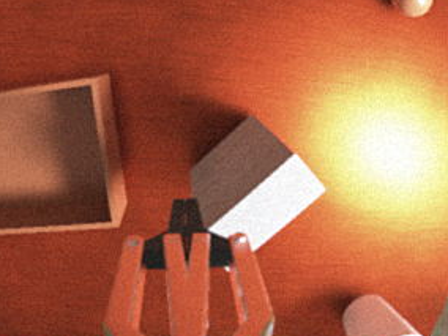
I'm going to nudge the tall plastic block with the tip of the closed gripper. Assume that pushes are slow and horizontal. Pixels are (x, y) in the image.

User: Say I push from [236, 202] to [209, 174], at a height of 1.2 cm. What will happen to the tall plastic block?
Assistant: It slides, and turns clockwise by about 35° (seen from above).
